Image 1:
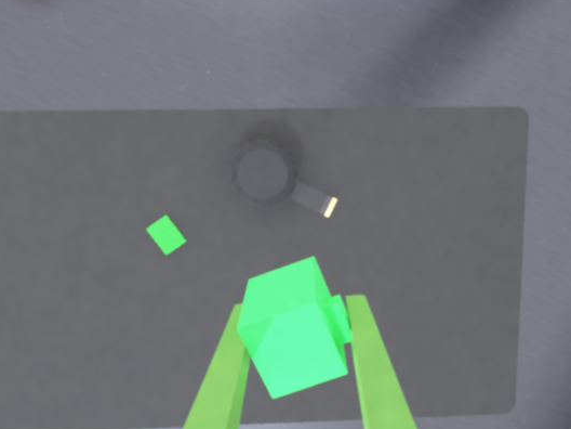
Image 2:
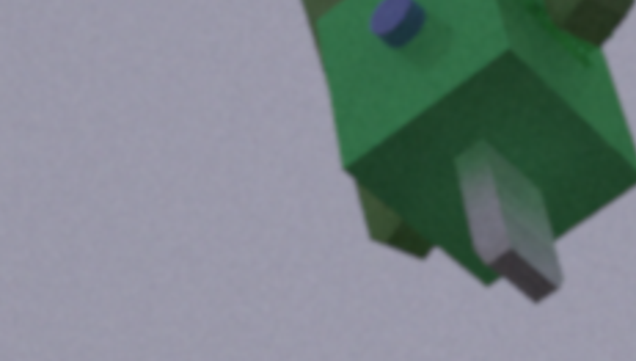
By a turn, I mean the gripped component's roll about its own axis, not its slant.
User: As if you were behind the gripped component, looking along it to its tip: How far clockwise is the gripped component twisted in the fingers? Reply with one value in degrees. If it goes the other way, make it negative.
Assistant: -17

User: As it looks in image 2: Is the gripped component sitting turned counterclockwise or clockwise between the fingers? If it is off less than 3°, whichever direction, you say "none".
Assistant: clockwise

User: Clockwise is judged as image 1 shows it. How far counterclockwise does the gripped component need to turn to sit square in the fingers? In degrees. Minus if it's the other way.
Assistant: -17
